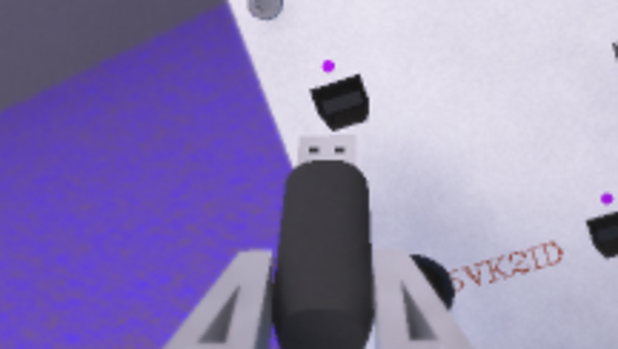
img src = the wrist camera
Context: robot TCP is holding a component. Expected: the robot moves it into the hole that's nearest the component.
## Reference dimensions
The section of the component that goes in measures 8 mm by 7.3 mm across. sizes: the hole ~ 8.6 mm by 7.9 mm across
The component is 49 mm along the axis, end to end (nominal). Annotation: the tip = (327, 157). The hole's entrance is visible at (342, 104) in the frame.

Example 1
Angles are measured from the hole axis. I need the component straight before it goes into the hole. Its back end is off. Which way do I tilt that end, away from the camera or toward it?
Toward the camera.
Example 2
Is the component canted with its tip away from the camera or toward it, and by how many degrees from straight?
Tip toward the camera, 2°
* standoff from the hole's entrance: 22.0 mm
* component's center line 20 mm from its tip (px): (325, 220)
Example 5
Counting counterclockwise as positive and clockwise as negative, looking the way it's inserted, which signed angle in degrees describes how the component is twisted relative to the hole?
-18°
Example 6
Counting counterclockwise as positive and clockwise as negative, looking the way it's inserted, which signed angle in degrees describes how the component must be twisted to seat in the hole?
18°
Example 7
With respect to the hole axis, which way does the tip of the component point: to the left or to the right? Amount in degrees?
left, 2°
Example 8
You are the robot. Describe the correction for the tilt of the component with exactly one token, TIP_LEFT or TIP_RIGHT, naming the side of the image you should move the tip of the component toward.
TIP_RIGHT
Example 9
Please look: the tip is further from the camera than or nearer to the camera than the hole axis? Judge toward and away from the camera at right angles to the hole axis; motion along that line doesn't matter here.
further
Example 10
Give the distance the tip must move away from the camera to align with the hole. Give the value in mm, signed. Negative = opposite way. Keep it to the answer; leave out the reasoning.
-1.1
